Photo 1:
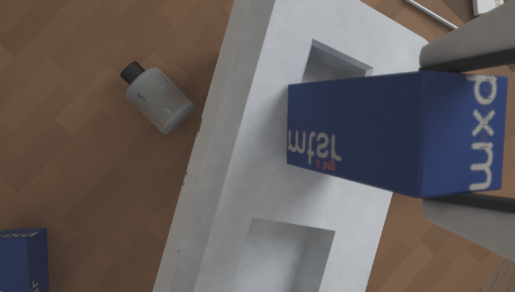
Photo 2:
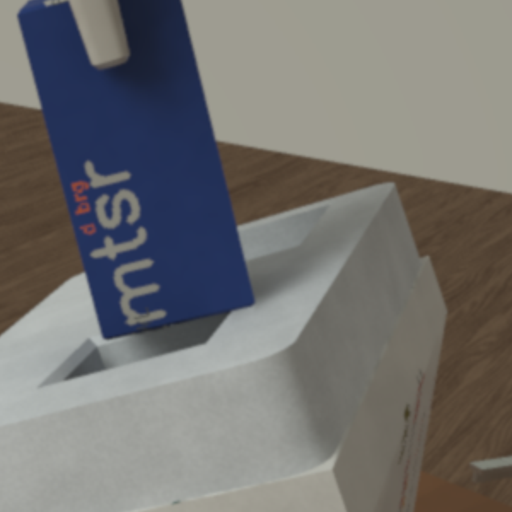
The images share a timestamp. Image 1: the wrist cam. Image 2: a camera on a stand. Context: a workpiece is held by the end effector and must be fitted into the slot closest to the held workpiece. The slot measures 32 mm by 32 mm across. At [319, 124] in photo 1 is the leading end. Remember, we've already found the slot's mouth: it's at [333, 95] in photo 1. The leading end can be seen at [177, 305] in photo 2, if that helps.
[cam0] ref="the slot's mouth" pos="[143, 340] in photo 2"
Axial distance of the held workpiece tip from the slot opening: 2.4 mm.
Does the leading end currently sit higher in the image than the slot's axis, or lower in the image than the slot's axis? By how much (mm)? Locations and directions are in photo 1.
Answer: Lower, 12.5 mm
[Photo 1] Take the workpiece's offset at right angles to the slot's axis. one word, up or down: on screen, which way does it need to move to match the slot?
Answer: up
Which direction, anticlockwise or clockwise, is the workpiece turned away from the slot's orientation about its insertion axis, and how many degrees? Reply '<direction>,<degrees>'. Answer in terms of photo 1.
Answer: anticlockwise,15
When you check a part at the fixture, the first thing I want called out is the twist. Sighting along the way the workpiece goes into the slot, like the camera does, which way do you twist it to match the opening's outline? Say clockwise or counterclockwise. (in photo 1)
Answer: clockwise
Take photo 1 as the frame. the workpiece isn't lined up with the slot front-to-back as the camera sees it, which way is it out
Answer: forward, toward the camera
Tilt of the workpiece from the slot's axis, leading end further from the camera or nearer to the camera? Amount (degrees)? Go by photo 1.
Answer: Further, 5°
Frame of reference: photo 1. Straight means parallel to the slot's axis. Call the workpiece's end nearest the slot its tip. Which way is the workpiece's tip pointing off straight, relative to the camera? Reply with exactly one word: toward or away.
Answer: away
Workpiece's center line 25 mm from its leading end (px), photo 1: [358, 126]
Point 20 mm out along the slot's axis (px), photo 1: [367, 97]
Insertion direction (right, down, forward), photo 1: [-0.49, -0.14, 0.86]
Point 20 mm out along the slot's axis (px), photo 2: [110, 247]
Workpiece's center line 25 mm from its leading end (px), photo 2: [147, 190]
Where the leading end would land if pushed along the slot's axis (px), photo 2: [180, 316]
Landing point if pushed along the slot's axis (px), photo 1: [315, 123]
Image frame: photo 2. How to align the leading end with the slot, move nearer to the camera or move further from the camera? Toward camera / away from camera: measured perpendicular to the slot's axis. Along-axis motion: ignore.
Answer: Nearer
